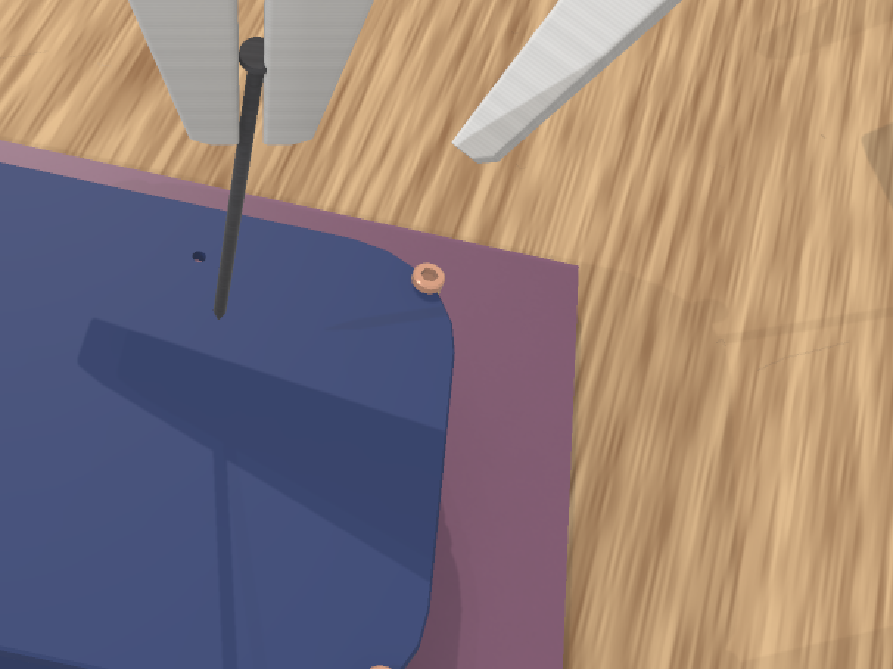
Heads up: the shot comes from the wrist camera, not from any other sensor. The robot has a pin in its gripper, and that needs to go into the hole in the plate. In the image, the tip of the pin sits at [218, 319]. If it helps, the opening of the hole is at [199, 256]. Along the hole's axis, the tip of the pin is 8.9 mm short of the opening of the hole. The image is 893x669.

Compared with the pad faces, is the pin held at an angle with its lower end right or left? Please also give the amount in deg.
Left, 5 degrees

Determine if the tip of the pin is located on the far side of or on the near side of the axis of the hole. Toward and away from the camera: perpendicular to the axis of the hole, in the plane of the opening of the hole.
Near side

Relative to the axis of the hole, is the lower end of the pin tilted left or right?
Right

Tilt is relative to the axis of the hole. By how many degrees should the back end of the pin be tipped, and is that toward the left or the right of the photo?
2°, toward the right.

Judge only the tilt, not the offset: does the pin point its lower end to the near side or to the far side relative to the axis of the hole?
Far side

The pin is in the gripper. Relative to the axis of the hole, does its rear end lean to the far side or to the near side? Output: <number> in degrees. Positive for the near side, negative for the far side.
+11
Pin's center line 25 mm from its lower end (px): [231, 234]
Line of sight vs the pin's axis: 26 degrees
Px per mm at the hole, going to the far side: 5.1
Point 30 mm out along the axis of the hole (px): [224, 122]
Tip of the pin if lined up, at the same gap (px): [206, 219]
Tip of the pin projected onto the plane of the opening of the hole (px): [210, 354]
